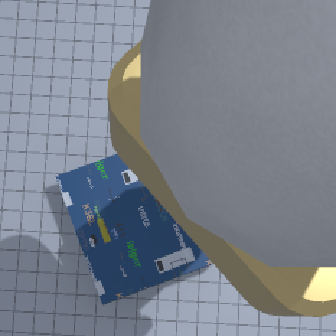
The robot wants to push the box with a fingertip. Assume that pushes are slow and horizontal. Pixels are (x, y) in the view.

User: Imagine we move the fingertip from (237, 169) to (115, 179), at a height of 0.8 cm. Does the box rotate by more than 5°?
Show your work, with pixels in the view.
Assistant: In the view, it goes mostly left.
The center of mass is at (135, 221).
The push's line passes above the center of mass.
Pushing left, above the center of mass, turns it counterclockwise.
Answer: Yes.
